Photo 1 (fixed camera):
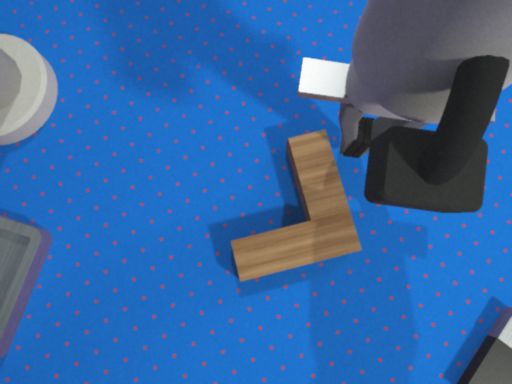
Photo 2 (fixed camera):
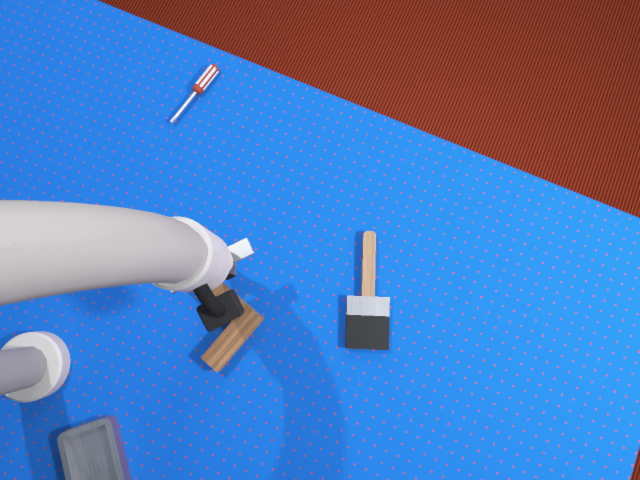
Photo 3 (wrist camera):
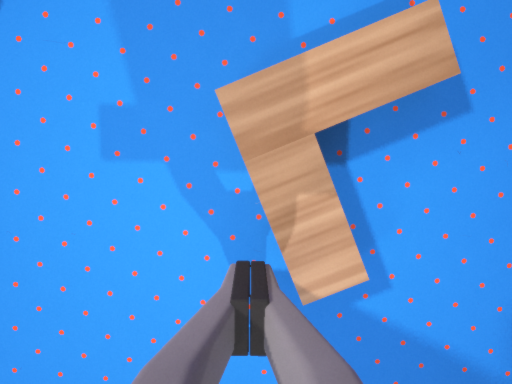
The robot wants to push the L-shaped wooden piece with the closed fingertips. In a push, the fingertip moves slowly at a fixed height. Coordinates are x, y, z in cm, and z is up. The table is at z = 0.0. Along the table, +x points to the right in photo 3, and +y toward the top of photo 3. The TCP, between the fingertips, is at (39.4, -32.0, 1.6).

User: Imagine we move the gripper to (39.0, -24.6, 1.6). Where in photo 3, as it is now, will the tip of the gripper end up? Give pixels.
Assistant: (239, 104)

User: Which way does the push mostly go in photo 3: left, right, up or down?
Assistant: up

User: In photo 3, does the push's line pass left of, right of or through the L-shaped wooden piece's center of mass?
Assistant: Left of it

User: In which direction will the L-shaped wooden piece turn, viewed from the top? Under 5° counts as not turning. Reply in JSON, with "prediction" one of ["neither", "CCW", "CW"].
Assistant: {"prediction": "CW"}
